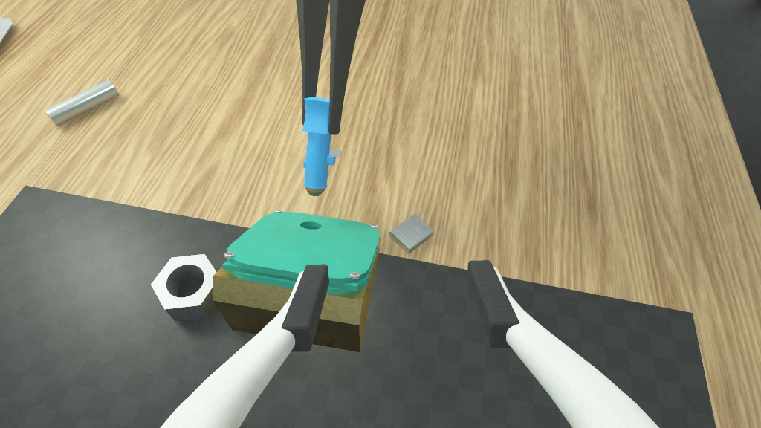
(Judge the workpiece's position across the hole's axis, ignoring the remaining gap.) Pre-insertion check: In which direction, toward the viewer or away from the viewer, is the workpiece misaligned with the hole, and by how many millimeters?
Away from the viewer, 4.4 mm
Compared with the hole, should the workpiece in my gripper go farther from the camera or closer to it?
It should go closer to the camera.
